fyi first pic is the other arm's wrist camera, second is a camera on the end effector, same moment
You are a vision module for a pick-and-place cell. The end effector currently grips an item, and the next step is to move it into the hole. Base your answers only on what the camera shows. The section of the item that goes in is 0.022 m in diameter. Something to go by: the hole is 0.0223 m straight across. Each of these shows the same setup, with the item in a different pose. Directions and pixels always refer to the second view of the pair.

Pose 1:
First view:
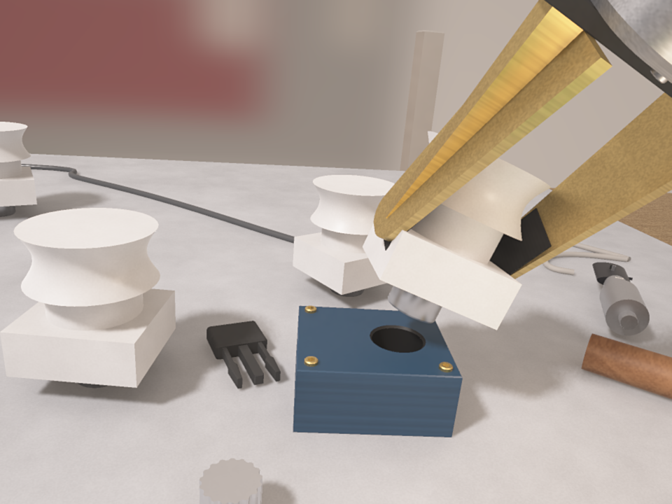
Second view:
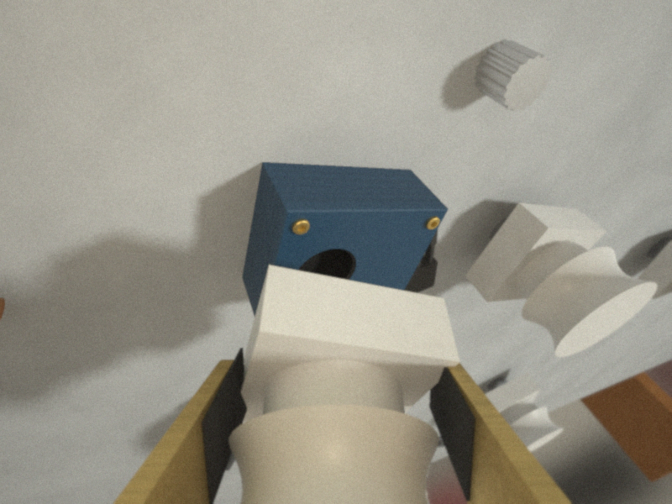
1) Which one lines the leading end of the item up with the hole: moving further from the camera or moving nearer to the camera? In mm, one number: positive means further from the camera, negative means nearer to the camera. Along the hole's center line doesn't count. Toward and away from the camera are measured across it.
3
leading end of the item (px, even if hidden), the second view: [333, 301]
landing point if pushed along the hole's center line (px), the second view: [318, 271]

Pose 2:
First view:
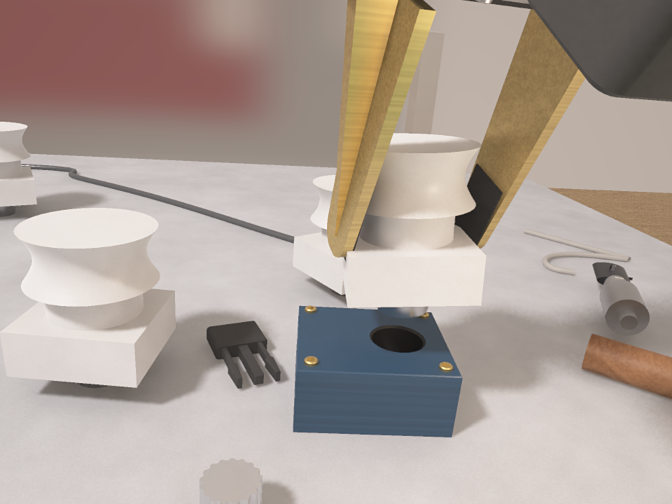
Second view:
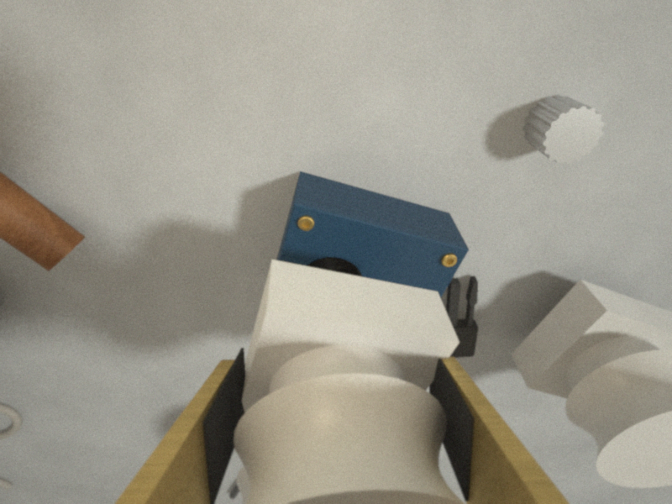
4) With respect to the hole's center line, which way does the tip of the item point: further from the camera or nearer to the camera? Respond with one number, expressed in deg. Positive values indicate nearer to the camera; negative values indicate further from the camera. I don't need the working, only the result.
2
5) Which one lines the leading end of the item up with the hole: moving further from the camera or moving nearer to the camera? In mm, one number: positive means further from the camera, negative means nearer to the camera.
0
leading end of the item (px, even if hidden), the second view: [330, 310]
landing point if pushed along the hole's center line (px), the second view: [330, 283]
